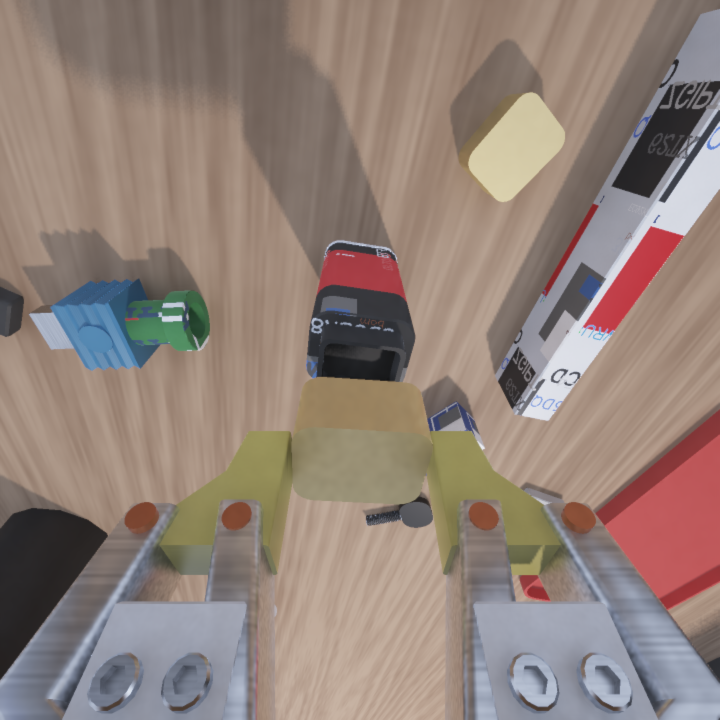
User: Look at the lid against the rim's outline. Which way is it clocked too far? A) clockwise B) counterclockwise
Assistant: B

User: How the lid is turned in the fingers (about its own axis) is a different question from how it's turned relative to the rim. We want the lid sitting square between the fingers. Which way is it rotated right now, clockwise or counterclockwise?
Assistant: Right now it's rotated clockwise, by 5°.
